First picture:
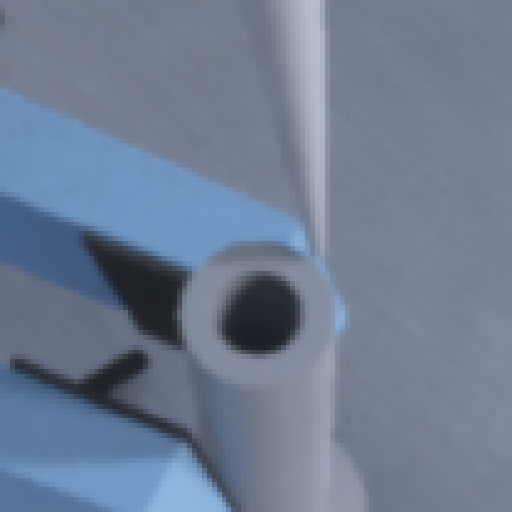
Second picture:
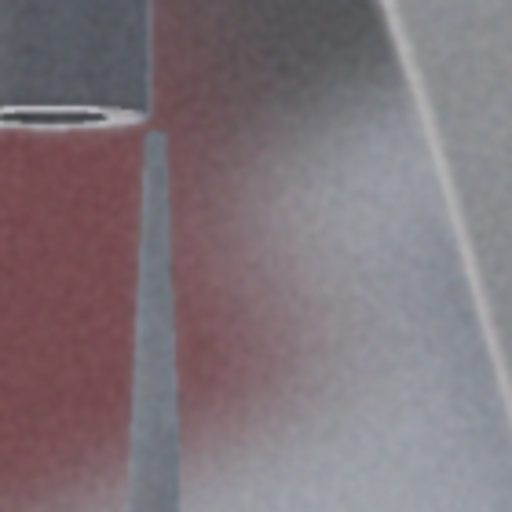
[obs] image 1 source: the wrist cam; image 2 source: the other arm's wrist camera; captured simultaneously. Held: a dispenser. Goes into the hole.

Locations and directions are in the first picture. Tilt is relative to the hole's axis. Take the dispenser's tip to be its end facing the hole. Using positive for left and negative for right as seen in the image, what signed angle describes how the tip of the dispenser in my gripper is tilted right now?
-3°
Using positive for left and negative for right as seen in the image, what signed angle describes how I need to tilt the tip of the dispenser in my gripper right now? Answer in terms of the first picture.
3°
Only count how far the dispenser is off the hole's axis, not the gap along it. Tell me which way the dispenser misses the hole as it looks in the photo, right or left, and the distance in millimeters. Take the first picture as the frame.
Right, 4.4 millimeters
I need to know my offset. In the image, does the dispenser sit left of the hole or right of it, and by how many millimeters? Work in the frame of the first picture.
Right of it, 4.4 mm
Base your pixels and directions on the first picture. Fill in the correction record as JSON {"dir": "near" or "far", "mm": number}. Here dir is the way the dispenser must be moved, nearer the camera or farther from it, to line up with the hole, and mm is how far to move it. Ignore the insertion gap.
{"dir": "near", "mm": 4.6}
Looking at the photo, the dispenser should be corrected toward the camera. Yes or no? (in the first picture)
Yes
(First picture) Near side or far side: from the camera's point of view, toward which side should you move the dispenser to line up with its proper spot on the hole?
Near side
